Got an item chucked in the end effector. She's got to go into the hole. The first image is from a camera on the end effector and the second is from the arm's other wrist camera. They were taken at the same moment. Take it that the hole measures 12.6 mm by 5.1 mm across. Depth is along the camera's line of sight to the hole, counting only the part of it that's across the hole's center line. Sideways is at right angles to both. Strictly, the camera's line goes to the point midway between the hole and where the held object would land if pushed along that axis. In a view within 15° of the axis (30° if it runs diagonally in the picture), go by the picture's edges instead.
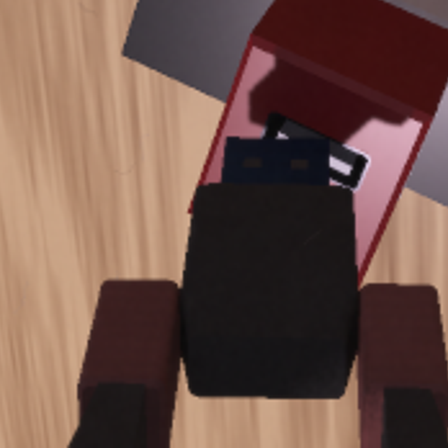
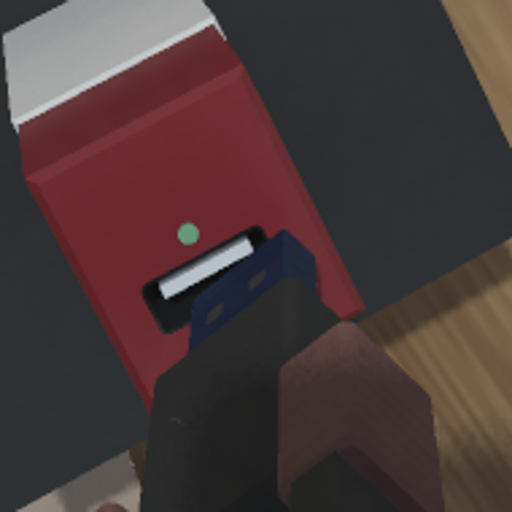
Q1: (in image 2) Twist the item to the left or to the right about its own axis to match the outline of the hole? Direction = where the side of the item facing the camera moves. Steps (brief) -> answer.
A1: Across its tip, its midline runs from (207, 315) to (300, 241)
Matched to the hole, that would run from (196, 301) to (311, 255)
So it's rolled about 18° to the left
=> Right
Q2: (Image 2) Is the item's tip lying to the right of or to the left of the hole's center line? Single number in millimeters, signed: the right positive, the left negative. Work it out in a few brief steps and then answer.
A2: Tip at (253, 278), hole at (212, 279)
Gap along the axis ≈ 3.8 mm
Pushed straight in, it lands at (247, 264)
Its miss has a component of 38.1 px to the right
Scale that way ≈ 10.41 px/mm
Offset = 38.1 / 10.41 = 3.7 mm
=> +3.7
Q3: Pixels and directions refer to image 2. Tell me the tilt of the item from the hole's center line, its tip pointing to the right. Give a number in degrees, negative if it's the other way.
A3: +15
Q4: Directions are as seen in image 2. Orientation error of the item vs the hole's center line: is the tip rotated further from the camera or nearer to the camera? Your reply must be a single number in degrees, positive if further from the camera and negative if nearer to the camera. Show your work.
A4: Tip at (253, 278)
30 mm back along its center line: (245, 492)
If it were straight, that would be at (319, 412)
The difference has a component of 45.4 px further from the camera
At about 12.05 px/mm, that's 45.4 / 12.05 = 3.8 mm
Its back end leans asin(3.8 / 30) = 7° that way, so its tip points nearer to the camera
=> -7
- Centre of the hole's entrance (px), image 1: (313, 151)
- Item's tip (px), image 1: (277, 153)
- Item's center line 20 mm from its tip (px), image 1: (272, 259)
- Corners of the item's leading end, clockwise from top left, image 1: (225, 135), (329, 137), (328, 171), (225, 169)
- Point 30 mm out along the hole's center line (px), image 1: (227, 315)
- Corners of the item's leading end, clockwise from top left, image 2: (191, 300), (284, 225), (316, 256), (223, 330)
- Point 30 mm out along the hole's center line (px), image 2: (266, 410)
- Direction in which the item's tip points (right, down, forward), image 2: [0.01, -0.32, 0.95]
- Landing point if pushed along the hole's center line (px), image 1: (287, 136)
